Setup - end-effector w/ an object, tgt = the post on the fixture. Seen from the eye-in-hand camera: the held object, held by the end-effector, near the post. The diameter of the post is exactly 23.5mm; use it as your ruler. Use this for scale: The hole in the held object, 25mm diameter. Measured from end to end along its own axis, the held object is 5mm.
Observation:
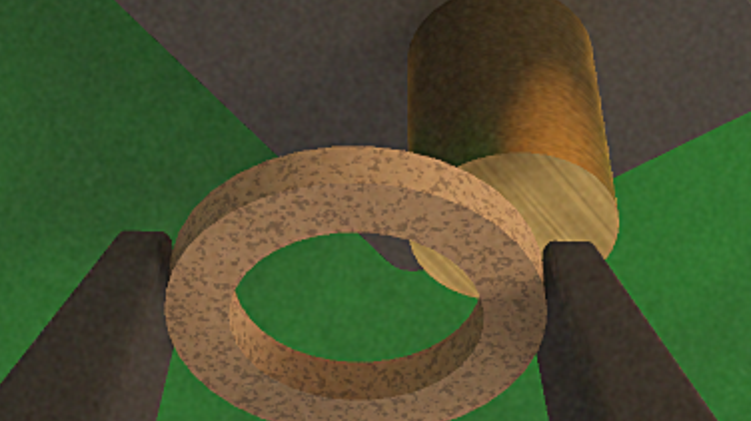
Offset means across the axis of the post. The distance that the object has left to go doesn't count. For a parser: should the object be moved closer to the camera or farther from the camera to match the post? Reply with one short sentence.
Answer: It should be moved farther from the camera.
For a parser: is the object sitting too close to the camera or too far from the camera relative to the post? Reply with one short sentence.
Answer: It is too close to the camera.
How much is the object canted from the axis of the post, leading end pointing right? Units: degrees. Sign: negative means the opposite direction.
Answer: 0
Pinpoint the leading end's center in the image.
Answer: (358, 283)
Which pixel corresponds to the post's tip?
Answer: (513, 231)
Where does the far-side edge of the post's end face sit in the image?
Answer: (512, 301)
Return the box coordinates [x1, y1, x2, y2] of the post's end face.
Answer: [409, 152, 618, 301]
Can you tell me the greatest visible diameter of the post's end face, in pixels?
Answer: 210
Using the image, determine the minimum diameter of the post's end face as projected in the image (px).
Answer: 147
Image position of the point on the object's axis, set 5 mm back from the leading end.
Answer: (357, 320)
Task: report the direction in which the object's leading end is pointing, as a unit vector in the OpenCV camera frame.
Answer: [-0.02, -0.72, 0.69]
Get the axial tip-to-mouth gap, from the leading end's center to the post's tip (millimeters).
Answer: 14.4
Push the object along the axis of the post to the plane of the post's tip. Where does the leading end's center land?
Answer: (360, 185)
